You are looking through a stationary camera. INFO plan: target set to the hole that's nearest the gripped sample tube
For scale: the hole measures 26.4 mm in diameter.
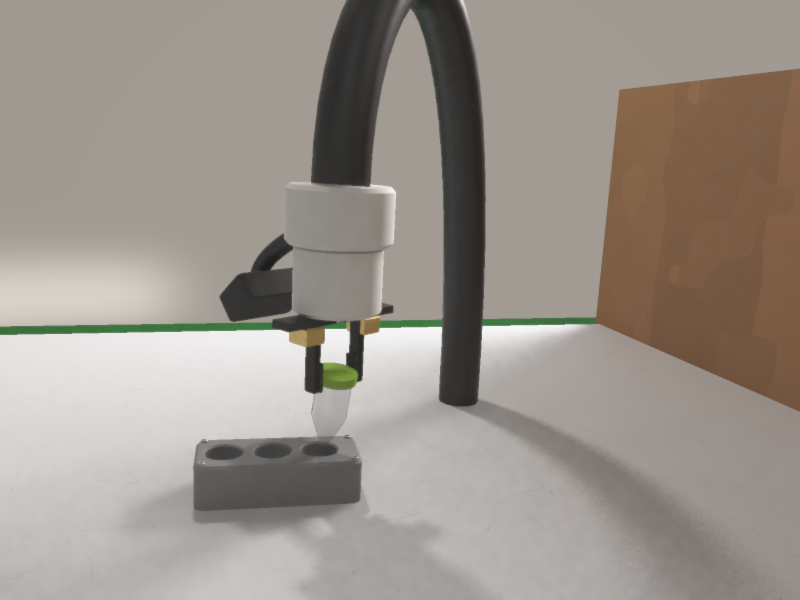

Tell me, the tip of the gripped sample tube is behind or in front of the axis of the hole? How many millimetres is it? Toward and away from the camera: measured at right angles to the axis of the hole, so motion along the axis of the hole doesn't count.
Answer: In front, 3 mm

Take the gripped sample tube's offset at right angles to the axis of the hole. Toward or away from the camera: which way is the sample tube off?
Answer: Toward the camera

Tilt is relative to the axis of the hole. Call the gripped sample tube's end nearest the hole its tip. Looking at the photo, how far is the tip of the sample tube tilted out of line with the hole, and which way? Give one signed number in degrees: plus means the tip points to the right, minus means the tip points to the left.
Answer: -7°

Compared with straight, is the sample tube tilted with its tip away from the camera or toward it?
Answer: It's tilted with its tip away from the camera.

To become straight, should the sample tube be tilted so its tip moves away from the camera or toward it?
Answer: It should be tilted so its tip moves toward the camera.

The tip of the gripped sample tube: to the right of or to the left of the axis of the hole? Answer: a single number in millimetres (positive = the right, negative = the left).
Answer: 3

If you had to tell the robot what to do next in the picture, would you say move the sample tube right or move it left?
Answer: I'd say move it left.
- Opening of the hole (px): x=319, y=448
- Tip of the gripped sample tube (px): x=324, y=443
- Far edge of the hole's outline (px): x=319, y=441
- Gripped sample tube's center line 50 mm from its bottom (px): x=334, y=381
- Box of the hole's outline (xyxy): [301, 441, 337, 455]
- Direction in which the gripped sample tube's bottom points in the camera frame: [-0.18, 0.94, 0.31]
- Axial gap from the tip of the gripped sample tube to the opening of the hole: 5 mm
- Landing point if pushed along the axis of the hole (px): x=323, y=450
